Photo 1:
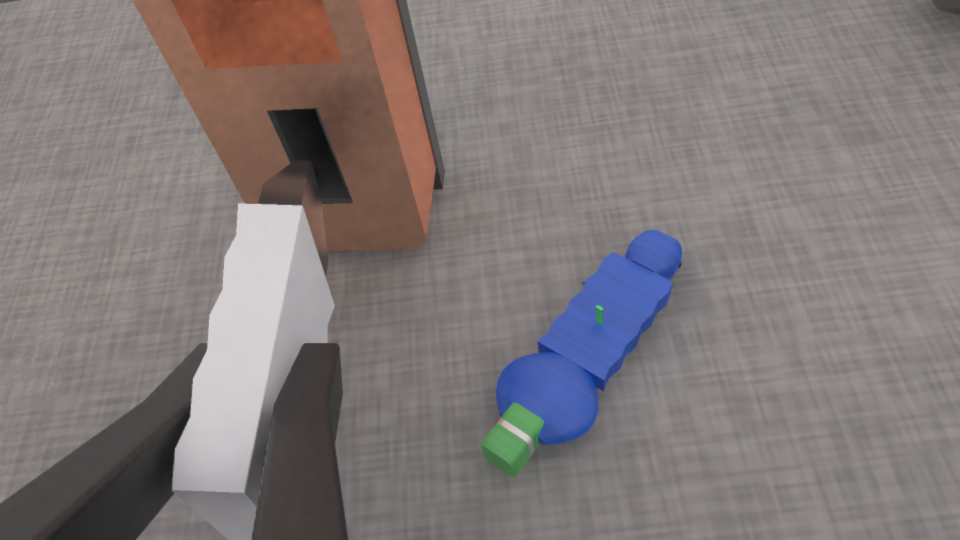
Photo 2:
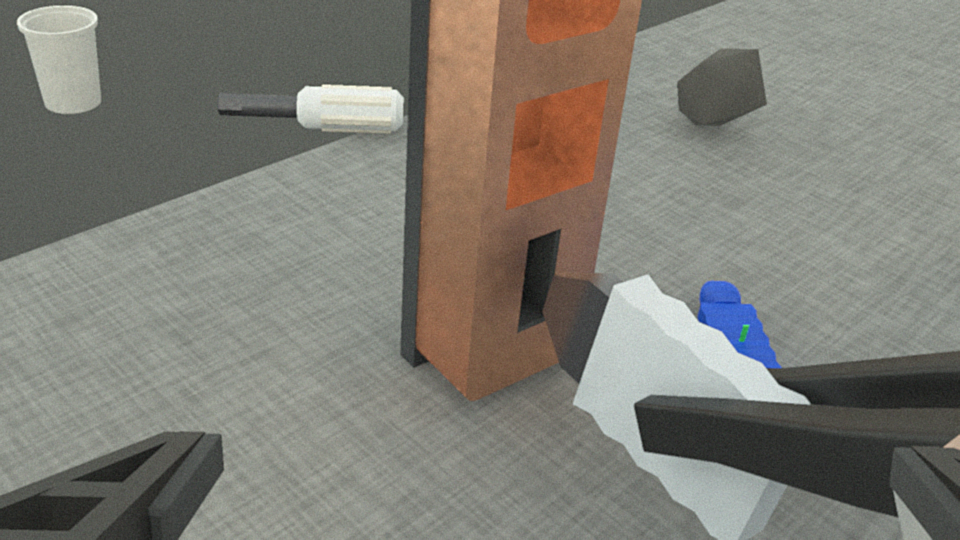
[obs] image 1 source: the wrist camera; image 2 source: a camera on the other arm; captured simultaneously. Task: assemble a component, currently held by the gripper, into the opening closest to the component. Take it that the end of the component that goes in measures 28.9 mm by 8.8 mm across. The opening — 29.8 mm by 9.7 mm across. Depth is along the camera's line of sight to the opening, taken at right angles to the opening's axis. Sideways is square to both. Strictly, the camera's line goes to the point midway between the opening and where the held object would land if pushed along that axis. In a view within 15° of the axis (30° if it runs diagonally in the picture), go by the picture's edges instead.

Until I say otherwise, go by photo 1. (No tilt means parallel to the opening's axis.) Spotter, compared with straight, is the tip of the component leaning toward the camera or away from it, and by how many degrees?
Toward the camera, 3°
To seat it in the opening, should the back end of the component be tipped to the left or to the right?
left
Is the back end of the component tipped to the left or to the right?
right
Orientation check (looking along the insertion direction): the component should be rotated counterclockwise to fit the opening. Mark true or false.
True
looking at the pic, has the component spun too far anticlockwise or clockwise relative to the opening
clockwise
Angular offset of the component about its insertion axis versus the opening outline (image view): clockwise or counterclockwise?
clockwise
